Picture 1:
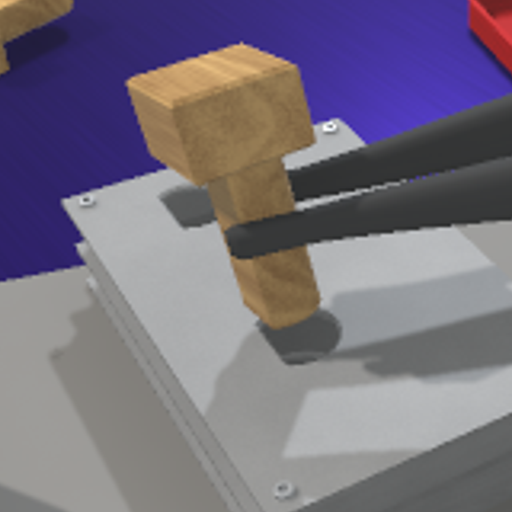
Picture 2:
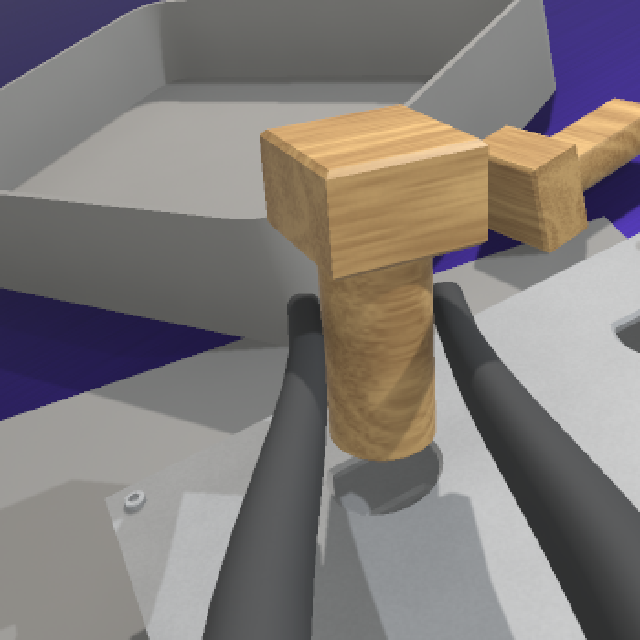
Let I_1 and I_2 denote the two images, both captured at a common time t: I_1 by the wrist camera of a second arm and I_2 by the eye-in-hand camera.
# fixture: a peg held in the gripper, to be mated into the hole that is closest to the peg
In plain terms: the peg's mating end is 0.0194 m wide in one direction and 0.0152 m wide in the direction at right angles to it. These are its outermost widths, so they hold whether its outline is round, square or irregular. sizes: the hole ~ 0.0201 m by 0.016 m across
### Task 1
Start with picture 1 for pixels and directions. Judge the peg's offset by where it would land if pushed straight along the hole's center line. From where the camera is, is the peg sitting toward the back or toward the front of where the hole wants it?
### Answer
back
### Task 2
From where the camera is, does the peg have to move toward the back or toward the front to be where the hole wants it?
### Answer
front
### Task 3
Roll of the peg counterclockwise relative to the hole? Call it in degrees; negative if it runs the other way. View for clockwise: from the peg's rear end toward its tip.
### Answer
1.9
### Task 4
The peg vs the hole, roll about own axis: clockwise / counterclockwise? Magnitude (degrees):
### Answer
1.9 degrees counterclockwise
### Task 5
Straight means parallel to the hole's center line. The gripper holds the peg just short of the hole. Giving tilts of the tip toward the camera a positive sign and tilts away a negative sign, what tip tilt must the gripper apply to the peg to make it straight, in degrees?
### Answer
-11.9°
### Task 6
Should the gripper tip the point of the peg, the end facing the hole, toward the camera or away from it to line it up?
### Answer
Away from it
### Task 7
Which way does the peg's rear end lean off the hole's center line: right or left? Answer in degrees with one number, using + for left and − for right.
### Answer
6.7
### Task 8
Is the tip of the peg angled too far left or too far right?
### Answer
Too far right
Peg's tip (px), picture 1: [280, 310]
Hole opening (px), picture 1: [296, 334]
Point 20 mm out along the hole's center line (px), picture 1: [285, 266]
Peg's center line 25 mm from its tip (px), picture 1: [251, 211]
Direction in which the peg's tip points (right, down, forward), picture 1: [0.14, 0.82, 0.55]
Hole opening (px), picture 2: [384, 469]
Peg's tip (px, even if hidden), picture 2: [382, 432]
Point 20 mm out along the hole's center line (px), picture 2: [357, 386]
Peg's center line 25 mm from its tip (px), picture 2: [376, 310]
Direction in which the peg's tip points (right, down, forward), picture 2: [0.07, 0.91, 0.40]
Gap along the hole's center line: 6.5 mm
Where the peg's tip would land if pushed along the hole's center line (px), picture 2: [390, 457]
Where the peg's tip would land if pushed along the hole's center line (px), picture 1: [284, 331]
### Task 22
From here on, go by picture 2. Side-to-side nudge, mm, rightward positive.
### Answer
-1.8 mm
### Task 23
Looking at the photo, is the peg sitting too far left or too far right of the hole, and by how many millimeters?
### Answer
Too far right, 1.8 mm
